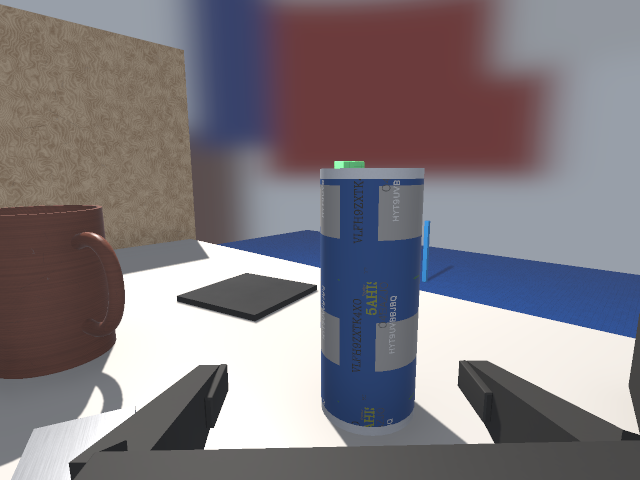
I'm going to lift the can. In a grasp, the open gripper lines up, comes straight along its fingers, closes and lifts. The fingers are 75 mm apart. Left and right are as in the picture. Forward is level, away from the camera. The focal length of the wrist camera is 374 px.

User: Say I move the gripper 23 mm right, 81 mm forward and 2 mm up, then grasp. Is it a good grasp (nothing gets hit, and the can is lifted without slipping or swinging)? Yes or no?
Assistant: Yes
